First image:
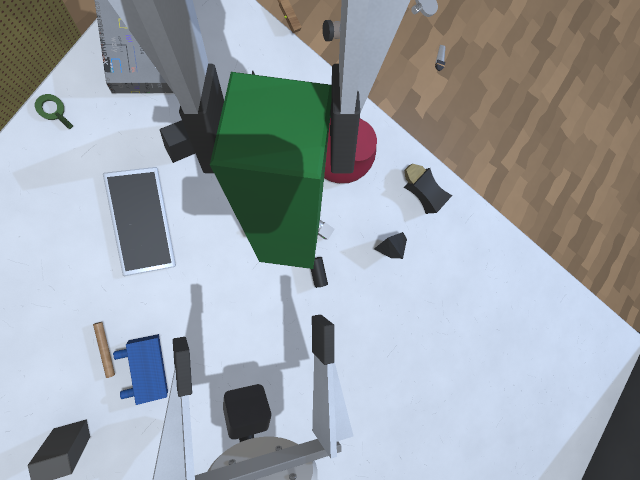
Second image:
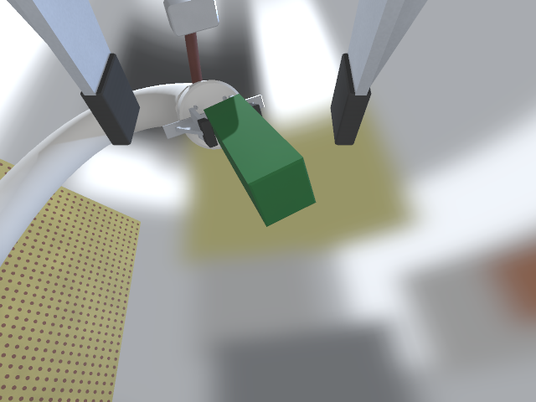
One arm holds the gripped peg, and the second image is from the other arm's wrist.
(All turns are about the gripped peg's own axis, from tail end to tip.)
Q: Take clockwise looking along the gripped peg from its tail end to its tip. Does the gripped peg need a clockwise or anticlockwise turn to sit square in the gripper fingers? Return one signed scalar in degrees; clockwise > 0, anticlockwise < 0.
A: -7
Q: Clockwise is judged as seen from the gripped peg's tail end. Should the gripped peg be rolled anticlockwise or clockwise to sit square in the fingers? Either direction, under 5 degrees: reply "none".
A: anticlockwise
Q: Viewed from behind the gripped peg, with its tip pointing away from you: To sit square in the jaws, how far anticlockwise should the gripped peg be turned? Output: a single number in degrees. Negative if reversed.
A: 7
